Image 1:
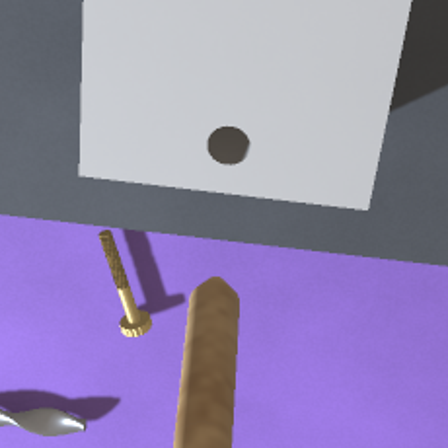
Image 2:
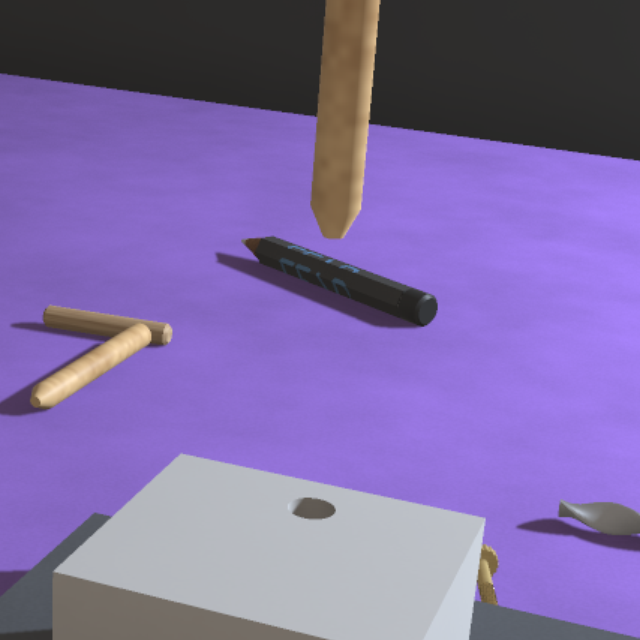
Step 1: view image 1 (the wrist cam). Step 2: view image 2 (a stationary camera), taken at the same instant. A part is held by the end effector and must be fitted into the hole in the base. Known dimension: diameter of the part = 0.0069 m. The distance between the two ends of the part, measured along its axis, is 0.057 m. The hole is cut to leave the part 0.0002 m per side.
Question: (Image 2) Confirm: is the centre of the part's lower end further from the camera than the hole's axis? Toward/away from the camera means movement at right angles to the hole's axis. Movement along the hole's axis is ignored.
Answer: No
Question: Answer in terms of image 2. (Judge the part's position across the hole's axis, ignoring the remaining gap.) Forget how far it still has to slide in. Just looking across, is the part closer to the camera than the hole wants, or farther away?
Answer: closer
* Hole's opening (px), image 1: (228, 145)
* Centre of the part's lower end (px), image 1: (216, 284)
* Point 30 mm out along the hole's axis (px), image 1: (220, 245)
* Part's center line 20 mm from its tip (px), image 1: (208, 376)
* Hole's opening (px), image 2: (311, 508)
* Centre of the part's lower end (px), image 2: (333, 236)
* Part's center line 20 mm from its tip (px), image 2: (345, 88)
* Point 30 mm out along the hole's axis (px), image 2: (327, 317)
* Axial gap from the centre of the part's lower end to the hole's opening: 42.2 mm
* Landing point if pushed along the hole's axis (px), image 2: (309, 513)
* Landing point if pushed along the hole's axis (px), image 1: (228, 137)
